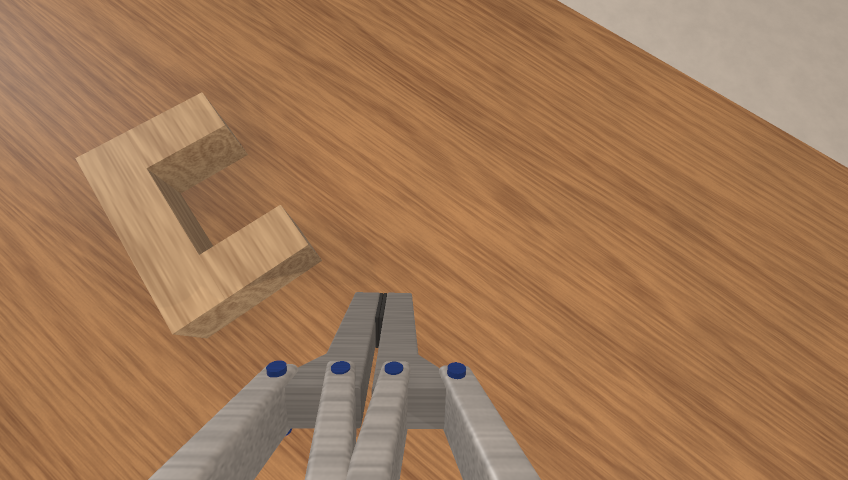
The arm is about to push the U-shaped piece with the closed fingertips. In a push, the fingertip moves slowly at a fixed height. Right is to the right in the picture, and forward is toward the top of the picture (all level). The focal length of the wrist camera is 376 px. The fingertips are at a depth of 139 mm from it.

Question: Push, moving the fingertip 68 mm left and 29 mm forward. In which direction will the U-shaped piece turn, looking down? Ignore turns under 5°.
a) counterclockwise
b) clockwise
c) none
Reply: c

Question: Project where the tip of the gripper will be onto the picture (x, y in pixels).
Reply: (211, 229)

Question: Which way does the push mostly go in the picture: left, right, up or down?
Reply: left

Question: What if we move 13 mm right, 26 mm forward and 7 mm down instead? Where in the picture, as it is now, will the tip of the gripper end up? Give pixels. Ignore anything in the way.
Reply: (417, 245)

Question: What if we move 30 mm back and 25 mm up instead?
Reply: (374, 401)

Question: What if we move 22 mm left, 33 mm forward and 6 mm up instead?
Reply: (326, 216)
